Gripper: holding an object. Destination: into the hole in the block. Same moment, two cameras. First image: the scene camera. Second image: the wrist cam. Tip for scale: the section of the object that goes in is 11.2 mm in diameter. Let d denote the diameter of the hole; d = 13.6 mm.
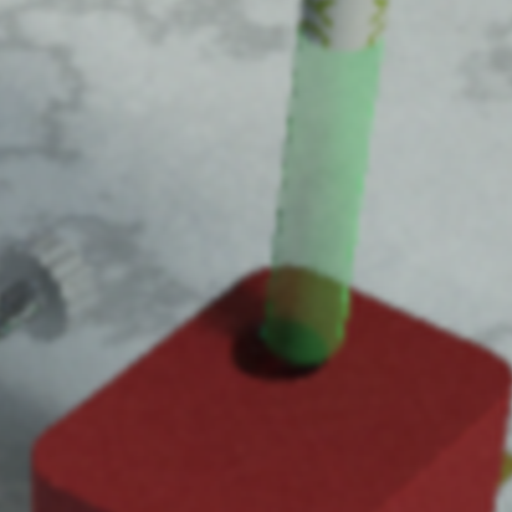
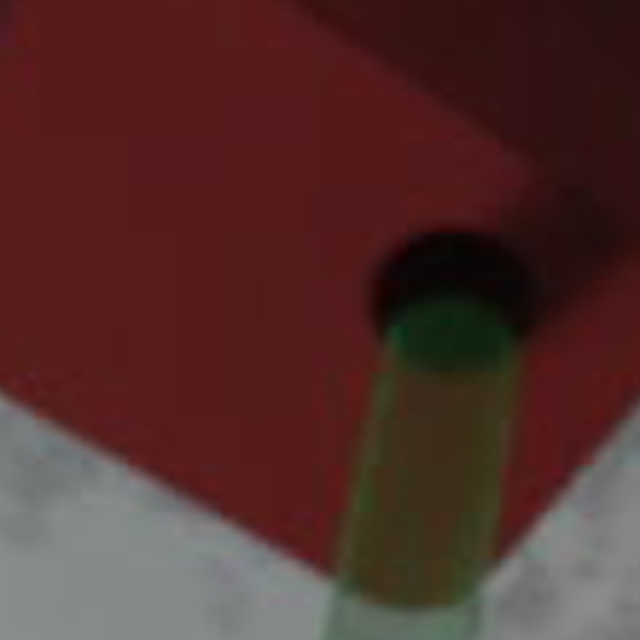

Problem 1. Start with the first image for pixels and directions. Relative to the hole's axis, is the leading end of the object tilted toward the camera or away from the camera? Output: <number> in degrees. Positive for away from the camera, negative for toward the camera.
4
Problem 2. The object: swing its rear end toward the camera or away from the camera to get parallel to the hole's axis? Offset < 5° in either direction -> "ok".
ok
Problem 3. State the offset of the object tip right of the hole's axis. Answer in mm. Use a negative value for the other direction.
3.5
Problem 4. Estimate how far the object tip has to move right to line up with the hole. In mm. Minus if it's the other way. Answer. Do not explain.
-3.5
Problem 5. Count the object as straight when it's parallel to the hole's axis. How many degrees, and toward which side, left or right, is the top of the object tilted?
2 degrees, right
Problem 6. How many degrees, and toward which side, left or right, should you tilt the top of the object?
2 degrees, left
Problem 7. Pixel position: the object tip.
[302, 340]
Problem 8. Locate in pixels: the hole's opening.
[276, 349]
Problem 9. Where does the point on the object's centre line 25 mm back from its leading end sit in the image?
[319, 200]
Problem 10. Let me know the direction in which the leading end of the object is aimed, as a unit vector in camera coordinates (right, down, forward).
[0.00, 0.63, 0.78]
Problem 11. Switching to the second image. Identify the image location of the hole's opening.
[453, 300]
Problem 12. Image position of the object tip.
[453, 347]
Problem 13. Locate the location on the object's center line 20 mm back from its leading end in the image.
[429, 478]
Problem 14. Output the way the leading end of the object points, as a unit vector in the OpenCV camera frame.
[0.07, -0.65, 0.76]
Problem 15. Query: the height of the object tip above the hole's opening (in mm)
1.8
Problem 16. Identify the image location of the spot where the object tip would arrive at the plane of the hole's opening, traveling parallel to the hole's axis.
[454, 336]
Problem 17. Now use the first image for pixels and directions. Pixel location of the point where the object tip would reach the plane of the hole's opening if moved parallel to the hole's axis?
[301, 350]
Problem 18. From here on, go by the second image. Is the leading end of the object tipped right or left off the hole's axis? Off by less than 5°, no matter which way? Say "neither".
neither
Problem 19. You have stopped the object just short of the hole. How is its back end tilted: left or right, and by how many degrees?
Left, 4°
